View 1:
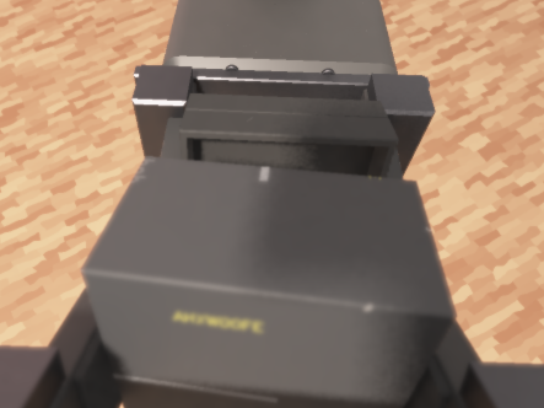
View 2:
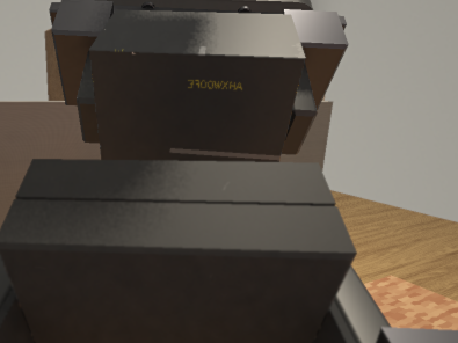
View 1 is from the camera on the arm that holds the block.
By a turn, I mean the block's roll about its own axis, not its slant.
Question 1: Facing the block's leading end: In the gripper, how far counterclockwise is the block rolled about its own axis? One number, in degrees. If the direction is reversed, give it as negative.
2.7
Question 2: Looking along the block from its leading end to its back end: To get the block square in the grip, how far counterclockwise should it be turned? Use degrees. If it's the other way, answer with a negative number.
-2.7
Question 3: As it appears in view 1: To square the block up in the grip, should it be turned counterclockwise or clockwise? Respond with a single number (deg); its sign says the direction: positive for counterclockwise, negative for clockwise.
2.7
